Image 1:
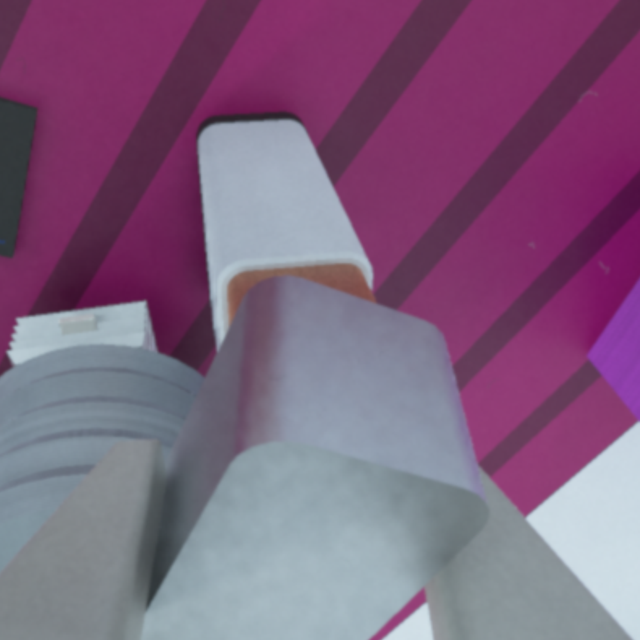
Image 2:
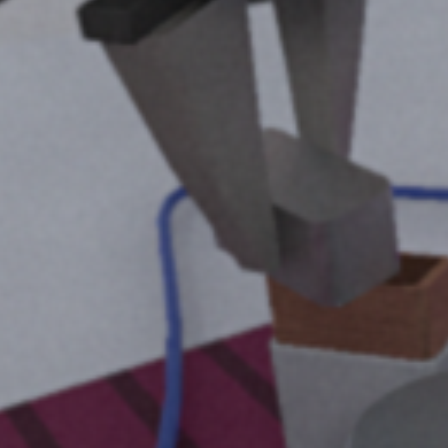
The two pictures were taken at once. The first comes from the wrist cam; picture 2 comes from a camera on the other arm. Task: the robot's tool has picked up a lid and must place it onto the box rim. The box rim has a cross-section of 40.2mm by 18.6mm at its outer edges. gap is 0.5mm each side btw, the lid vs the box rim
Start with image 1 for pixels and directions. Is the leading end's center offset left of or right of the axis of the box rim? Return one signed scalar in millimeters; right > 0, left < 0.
-4
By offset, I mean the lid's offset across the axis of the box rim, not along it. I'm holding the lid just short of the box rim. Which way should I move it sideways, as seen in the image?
Right.
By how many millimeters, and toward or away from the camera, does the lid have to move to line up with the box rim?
11 mm away from the camera.
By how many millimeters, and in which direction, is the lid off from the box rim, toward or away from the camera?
11 mm toward the camera
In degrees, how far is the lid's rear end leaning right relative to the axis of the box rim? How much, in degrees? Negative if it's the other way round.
-9
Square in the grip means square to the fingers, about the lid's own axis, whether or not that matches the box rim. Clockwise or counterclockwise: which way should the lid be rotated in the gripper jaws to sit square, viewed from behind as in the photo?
Counterclockwise
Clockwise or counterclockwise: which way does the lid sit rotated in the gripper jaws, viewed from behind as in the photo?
Clockwise
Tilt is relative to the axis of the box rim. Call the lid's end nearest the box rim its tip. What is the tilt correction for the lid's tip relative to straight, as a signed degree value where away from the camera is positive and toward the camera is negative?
+3°
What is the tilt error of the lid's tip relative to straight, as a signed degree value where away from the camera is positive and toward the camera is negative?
-3°
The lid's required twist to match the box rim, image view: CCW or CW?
CCW
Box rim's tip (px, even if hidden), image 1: (316, 468)
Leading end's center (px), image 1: (279, 436)
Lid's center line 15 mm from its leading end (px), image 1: (278, 550)
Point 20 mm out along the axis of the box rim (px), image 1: (350, 604)
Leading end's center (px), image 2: (305, 255)
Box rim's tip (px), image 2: (358, 265)
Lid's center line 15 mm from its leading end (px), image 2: (296, 196)
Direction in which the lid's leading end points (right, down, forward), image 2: [0.09, 0.78, 0.62]
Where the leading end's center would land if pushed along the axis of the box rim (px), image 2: (307, 271)
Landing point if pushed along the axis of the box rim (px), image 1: (275, 415)
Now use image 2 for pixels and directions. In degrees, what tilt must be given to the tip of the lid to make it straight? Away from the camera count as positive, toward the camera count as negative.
-10°
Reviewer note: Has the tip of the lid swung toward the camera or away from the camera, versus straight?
The tip has swung 10° away from the camera.
